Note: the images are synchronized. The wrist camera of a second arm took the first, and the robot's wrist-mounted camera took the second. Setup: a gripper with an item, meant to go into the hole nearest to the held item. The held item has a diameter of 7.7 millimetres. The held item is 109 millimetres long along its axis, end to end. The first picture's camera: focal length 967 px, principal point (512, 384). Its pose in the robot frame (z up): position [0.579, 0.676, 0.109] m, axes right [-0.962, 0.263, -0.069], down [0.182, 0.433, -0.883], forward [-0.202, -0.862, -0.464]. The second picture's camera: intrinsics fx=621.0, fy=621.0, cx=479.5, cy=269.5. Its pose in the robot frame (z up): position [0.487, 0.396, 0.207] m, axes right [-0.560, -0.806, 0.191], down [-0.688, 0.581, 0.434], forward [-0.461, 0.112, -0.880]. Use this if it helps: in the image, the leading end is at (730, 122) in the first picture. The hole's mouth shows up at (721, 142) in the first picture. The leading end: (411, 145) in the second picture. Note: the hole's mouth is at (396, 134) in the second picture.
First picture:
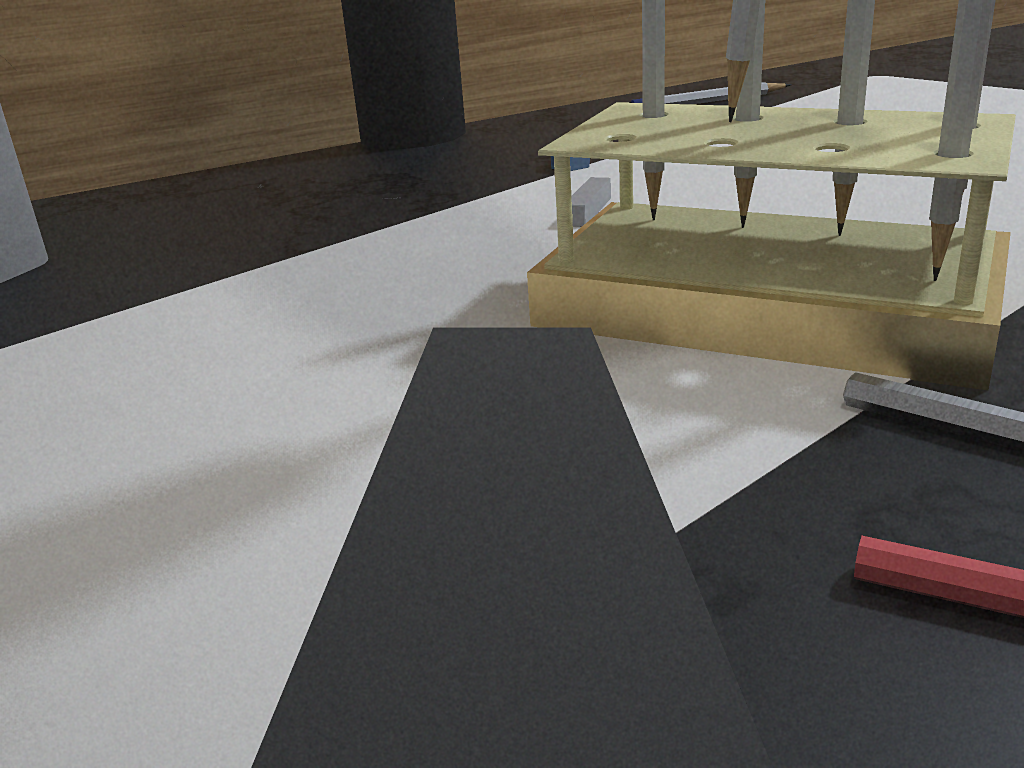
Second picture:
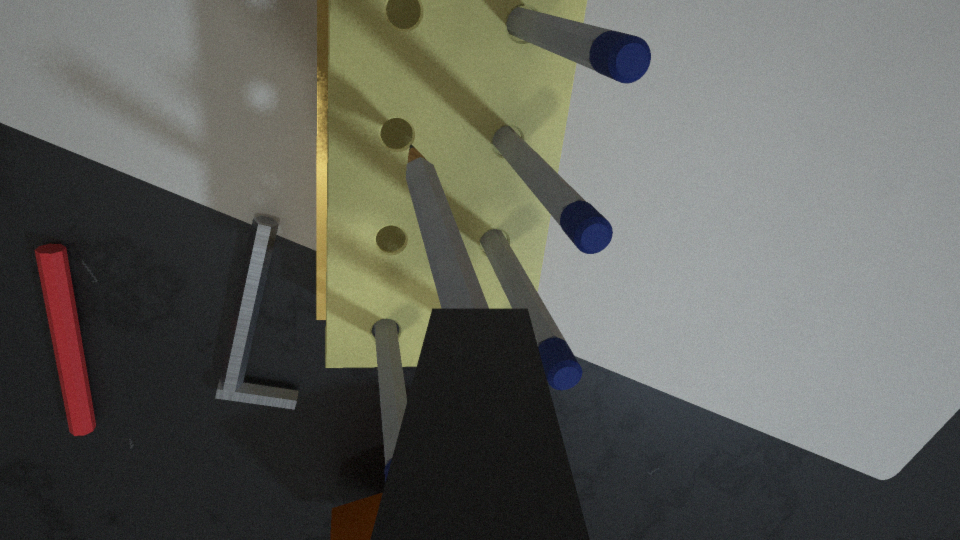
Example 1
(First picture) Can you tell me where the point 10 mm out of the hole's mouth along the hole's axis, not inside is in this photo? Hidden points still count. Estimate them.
(722, 108)
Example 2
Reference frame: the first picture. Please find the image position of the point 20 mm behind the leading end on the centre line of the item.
(739, 52)
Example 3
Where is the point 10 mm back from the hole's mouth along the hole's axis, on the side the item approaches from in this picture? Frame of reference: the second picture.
(399, 143)
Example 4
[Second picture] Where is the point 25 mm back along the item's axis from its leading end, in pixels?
(423, 182)
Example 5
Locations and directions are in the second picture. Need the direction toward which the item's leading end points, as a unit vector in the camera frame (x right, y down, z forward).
[-0.21, -0.52, 0.83]
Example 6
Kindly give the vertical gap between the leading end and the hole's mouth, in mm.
5.3 mm
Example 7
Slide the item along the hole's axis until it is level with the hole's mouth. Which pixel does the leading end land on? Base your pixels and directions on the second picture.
(409, 140)
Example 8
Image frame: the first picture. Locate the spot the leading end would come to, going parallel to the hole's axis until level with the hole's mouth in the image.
(729, 139)
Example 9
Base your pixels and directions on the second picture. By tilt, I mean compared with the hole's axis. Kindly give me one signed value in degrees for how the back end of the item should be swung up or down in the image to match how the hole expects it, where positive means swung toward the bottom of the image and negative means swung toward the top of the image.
-5°
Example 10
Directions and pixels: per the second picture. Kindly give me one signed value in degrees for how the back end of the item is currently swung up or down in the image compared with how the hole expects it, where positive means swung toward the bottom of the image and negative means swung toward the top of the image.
+5°
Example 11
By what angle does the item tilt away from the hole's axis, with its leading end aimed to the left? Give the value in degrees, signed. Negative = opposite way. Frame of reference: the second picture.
1
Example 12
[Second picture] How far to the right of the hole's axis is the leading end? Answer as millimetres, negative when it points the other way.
3.4
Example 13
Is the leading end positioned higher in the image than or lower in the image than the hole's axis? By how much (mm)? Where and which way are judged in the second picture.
lower, 2.0 mm
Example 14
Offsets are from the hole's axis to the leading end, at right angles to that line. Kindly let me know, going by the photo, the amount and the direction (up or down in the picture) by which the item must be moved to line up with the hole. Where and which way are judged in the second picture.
Up, 2.0 mm
